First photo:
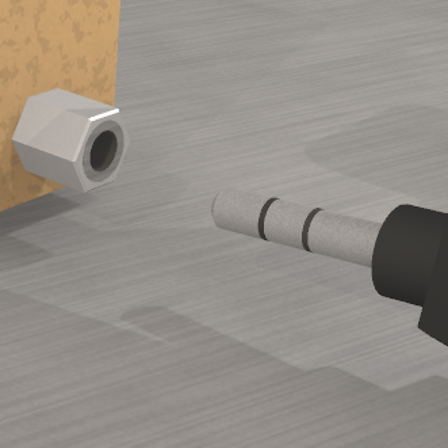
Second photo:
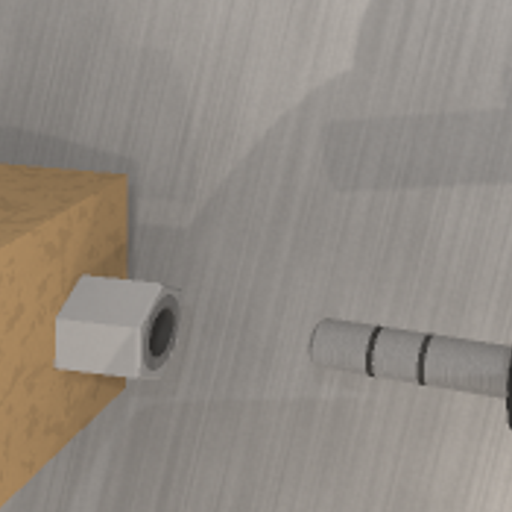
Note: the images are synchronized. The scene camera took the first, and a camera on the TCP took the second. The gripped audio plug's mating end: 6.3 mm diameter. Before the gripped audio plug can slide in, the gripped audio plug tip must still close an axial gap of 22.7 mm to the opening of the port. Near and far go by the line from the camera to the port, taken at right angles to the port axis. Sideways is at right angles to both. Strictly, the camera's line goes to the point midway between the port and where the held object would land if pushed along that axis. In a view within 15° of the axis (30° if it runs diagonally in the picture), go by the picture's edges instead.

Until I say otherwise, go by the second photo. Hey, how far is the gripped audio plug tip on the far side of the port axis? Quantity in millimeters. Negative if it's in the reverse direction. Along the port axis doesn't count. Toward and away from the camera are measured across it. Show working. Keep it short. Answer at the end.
The second photo: leading end at (316, 341), port at (161, 332)
The first photo: leading end at (220, 206), port at (103, 151)
Let g be the gap along the axis, d the offset away from the second photo's camera, and s the offset downward in the second photo
s ≈ -1.1 mm
In the second photo it looks 21.1 mm out along the axis: 0.89 g + 0.45 d = 21.1
In the first photo it looks 1.9 mm across the axis (down is positive): 1.0 d - 0.05 s = 1.9
Solving: g = 22.8 mm, d = 1.8 mm
Final answer: 1.8

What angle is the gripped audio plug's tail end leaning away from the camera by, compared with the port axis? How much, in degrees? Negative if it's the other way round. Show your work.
If it were straight, the gripped audio plug would be seen about 71° from end-on
It's seen about 67° from end-on
Its tail end leans 71 - 67 = 4° towards the camera, so its leading end points away from the camera
Final answer: -4

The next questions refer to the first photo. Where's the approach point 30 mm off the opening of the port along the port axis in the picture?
(261, 207)

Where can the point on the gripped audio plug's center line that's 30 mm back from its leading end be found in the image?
(396, 250)

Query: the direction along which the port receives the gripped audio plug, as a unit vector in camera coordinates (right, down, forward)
[-0.79, -0.33, 0.52]

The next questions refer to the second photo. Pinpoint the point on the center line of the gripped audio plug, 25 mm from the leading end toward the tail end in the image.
(484, 368)

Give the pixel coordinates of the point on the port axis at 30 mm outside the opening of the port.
(360, 355)

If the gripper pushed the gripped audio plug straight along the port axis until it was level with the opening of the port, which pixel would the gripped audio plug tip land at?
(169, 324)

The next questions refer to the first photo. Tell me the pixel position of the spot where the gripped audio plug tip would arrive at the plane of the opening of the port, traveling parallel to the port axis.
(103, 163)
